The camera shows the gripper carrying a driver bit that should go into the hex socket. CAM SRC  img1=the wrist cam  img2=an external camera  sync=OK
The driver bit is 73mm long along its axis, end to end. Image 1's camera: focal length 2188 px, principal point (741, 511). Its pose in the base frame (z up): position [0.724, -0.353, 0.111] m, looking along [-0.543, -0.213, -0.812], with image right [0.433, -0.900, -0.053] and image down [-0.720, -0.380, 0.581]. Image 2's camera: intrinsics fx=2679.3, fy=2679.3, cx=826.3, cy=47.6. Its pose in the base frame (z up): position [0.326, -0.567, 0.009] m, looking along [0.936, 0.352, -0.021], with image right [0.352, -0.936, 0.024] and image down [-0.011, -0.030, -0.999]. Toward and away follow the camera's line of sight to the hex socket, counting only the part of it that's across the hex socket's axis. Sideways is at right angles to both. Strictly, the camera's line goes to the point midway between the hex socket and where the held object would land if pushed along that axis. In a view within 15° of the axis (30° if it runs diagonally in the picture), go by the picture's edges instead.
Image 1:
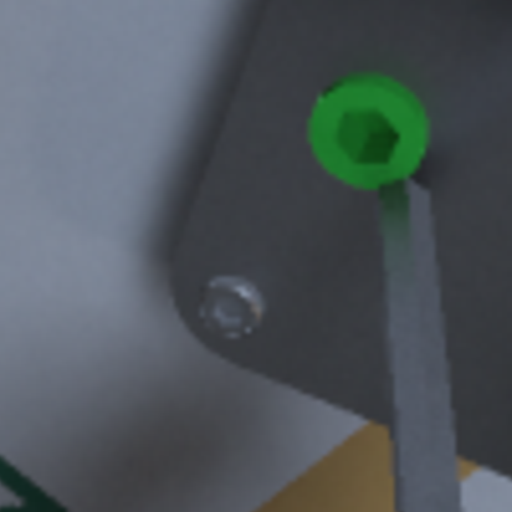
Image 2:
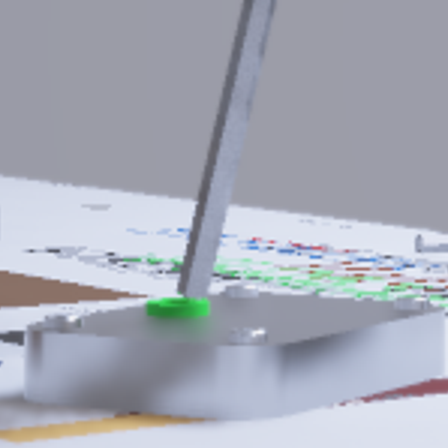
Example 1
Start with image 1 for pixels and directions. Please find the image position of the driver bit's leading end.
(401, 199)
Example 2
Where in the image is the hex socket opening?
(366, 137)
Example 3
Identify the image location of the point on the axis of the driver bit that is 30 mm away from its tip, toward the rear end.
(423, 448)
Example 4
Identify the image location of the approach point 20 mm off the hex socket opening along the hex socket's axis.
(309, 267)
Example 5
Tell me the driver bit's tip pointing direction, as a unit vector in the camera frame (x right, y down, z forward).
[-0.16, -0.65, 0.74]
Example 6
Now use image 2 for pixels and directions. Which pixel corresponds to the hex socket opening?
(177, 301)
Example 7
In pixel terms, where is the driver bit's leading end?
(191, 296)
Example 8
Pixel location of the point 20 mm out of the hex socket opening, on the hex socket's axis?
(180, 158)
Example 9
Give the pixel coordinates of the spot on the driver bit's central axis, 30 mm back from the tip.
(240, 86)
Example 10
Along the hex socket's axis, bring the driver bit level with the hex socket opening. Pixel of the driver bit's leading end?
(191, 305)
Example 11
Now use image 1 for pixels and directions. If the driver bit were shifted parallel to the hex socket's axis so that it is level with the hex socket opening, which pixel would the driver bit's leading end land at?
(404, 191)
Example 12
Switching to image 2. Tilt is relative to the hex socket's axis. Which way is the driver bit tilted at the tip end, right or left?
Left
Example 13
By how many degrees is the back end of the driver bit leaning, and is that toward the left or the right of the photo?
11°, toward the right.
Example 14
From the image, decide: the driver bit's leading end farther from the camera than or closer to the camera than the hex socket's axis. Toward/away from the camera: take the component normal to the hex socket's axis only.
closer
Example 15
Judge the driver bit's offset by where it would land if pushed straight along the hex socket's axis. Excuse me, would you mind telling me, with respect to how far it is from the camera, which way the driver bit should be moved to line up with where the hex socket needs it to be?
Farther from the camera
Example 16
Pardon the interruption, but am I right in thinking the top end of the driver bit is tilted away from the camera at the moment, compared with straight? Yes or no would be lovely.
No
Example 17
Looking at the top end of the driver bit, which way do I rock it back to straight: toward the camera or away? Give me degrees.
Away from the camera, 7°
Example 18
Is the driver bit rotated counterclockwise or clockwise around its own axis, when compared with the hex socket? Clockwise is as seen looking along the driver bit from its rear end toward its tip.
counterclockwise
